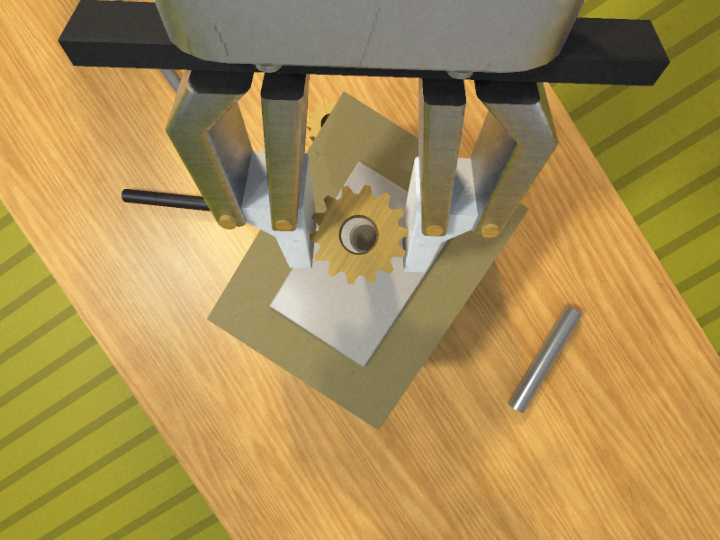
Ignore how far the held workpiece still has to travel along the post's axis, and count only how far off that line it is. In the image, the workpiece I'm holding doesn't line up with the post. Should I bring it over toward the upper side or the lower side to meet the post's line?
lower
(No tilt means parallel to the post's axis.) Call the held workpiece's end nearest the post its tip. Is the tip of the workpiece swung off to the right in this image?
No.
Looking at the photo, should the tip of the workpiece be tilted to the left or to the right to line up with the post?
To the right.
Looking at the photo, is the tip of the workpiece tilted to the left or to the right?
To the left.
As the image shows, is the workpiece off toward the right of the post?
No
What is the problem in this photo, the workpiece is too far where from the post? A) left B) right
A
